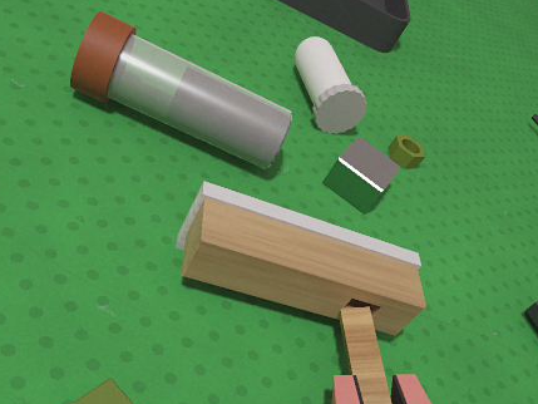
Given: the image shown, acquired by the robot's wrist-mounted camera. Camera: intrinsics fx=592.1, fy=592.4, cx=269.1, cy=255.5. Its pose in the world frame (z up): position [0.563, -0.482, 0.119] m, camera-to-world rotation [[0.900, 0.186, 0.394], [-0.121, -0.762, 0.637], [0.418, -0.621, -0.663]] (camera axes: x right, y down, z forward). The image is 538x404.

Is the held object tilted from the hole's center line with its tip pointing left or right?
Left
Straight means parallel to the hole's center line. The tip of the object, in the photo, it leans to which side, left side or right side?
left
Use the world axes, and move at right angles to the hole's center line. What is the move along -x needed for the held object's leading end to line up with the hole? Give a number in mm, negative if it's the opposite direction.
-2.1
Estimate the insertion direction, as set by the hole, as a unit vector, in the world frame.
[0.12, 0.99, 0.00]
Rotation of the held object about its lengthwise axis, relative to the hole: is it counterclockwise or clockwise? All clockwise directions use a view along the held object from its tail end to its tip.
Counterclockwise
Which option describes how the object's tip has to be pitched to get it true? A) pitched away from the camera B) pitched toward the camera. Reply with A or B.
A
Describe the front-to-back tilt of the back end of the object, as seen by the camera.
Leaning away from the camera
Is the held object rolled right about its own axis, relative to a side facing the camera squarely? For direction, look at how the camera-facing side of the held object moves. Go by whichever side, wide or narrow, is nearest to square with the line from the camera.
Yes
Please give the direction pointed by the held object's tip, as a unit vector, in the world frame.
[0.05, 1.00, 0.00]
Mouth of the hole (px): (362, 308)
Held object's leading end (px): (354, 311)
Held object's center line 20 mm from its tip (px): (364, 363)
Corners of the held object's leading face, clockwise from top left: (340, 308), (369, 306), (367, 314), (338, 316)
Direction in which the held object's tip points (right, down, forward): [-0.07, -0.75, 0.66]
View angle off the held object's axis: 55°
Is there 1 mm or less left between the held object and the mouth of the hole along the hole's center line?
Yes
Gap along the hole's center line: 0.5 mm
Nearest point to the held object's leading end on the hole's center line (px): (362, 310)
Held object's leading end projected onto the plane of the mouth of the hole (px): (353, 310)
